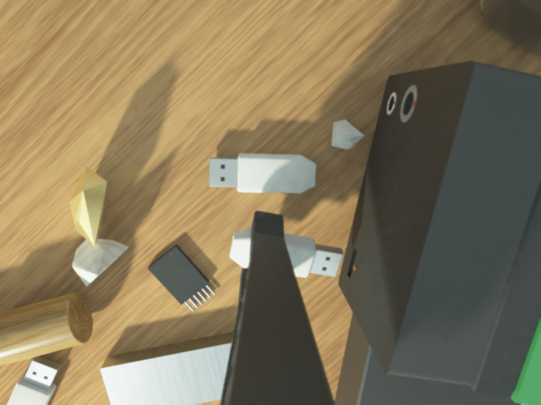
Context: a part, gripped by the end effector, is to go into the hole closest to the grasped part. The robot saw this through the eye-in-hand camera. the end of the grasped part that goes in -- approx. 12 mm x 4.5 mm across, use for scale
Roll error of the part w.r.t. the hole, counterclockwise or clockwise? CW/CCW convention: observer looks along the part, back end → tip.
clockwise

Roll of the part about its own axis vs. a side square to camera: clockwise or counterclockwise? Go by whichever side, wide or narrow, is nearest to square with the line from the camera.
clockwise

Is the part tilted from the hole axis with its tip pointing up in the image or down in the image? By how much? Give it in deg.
0°
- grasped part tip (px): x=338, y=262
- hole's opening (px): x=351, y=262
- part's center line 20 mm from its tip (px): x=291, y=254
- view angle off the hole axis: 73°
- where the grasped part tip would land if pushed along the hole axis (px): x=353, y=265
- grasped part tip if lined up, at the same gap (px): x=337, y=260
